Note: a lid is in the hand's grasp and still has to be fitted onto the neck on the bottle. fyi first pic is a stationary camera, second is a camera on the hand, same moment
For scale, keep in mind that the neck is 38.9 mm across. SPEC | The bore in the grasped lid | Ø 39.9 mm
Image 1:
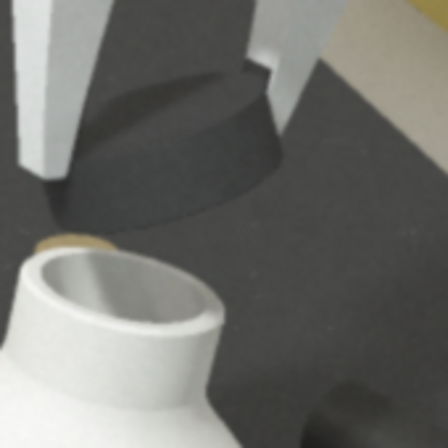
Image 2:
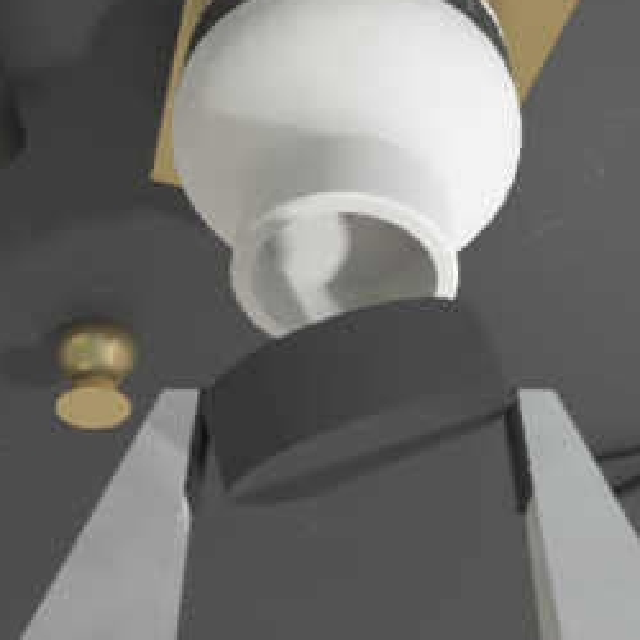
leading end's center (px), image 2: (343, 366)

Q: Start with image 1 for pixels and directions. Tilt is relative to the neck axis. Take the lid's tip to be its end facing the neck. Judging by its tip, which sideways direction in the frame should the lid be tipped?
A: Left
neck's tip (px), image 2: (344, 284)
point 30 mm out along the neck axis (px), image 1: (159, 137)
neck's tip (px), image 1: (123, 287)
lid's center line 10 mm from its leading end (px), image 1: (152, 135)
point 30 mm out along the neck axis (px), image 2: (342, 428)
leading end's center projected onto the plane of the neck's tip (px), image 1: (140, 298)
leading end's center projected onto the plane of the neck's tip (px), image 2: (345, 263)
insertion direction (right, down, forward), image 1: [-0.18, 0.88, 0.44]
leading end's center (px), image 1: (167, 186)

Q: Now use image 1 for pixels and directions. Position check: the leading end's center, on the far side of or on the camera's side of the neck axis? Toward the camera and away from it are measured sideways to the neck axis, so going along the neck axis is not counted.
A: camera's side

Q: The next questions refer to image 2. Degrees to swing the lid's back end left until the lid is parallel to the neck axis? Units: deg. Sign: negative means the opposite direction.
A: 19

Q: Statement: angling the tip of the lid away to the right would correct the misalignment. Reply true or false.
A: true
